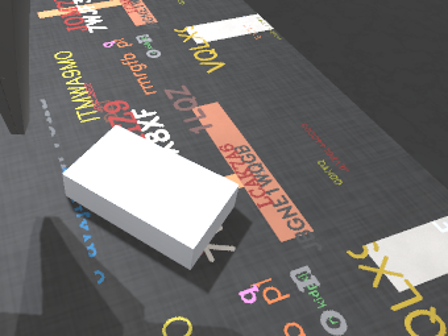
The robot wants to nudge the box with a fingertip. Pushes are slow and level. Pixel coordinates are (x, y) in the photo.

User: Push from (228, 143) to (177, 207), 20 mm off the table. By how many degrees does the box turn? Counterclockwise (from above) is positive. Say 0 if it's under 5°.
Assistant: -35
